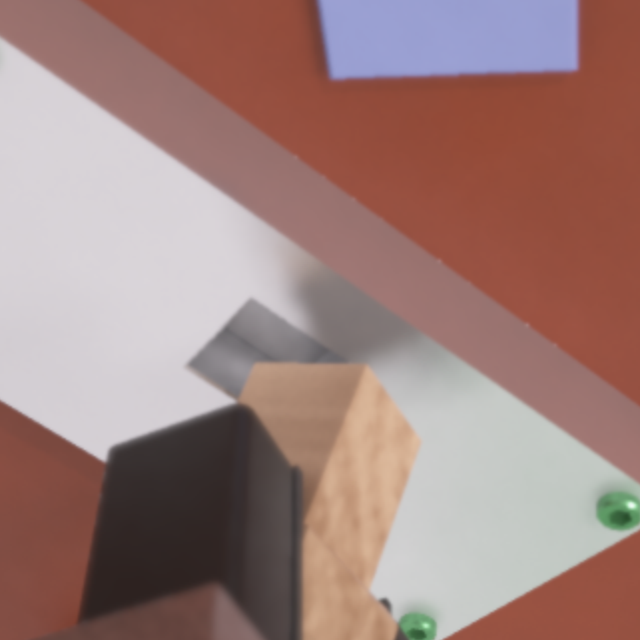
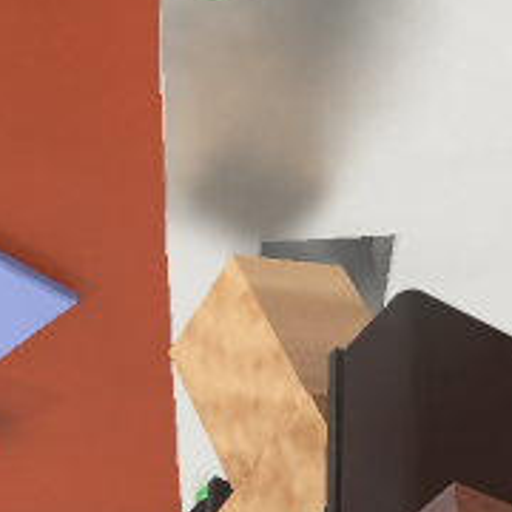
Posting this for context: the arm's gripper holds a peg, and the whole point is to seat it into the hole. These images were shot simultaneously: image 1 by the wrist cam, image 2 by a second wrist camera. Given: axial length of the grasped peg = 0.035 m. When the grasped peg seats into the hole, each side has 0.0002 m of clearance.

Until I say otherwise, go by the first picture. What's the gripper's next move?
Swing the peg's tail end 6° to the right and 16° nearer to the camera, pivoting on its tip. Roll it 30° anticlockwise, as seen from its tail end. Move the peg 10 mm to the left and 7 mm further from the camera. Then push it straight in.
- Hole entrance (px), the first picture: (269, 368)
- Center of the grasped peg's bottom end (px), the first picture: (338, 402)
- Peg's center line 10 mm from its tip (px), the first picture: (313, 467)
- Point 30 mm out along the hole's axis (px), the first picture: (215, 535)
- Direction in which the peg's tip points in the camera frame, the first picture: [0.34, -0.81, 0.48]
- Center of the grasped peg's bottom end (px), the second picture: (255, 309)
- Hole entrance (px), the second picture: (324, 283)
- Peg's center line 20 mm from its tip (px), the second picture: (321, 433)
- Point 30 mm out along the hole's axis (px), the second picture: (357, 475)
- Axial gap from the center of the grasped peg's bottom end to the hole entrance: 9 mm
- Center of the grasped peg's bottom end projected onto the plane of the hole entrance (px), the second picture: (249, 255)
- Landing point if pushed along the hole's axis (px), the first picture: (350, 356)
